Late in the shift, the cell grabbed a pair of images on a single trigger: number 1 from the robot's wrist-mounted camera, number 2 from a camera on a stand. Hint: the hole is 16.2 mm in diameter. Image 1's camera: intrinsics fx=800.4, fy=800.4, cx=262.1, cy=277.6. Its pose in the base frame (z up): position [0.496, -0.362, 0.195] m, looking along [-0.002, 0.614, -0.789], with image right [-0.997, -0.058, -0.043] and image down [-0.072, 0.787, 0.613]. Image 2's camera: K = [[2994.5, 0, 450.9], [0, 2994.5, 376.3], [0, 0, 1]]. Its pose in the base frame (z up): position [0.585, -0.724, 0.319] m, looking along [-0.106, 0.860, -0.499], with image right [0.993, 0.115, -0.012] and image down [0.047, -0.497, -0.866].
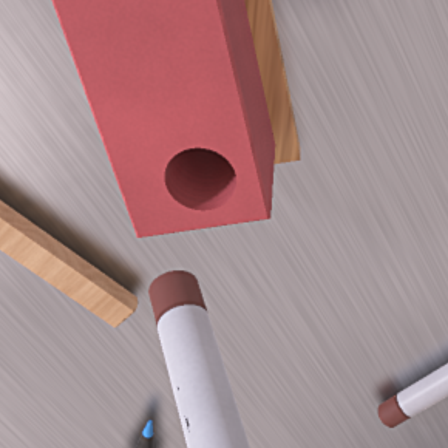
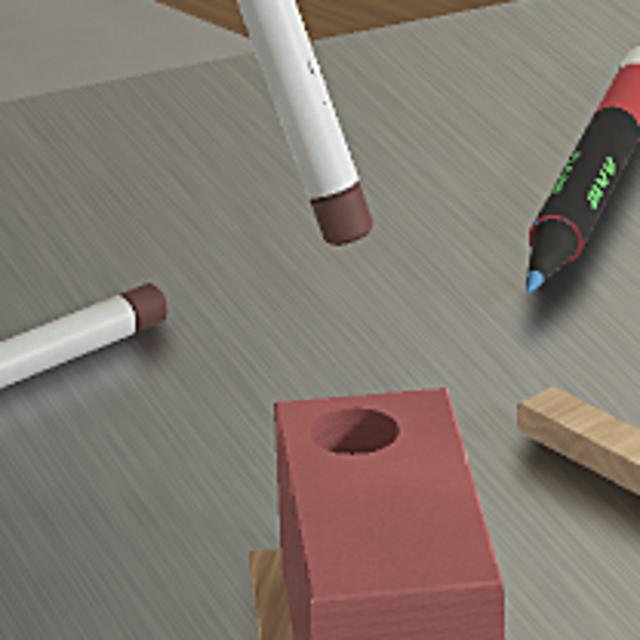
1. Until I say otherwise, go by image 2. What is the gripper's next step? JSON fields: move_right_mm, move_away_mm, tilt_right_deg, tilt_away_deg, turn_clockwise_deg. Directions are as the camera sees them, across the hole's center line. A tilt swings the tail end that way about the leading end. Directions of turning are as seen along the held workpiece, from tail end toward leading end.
{"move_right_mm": -0.5, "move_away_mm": 2.3, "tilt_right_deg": 17, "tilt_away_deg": -12, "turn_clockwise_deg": 0}
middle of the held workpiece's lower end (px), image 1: [172, 284]
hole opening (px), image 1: [200, 180]
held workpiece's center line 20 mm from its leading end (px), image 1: [197, 370]
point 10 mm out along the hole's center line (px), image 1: [195, 204]
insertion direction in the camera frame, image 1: [0.04, -0.61, 0.79]
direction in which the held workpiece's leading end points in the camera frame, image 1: [-0.28, -0.71, 0.65]
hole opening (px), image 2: [354, 431]
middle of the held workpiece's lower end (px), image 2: [351, 237]
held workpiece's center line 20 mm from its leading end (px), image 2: [312, 130]
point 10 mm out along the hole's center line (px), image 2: [352, 382]
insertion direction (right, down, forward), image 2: [0.01, 0.87, 0.50]
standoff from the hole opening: 4.0 cm
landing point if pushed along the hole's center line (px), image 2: [357, 437]
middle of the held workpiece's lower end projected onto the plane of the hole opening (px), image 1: [196, 171]
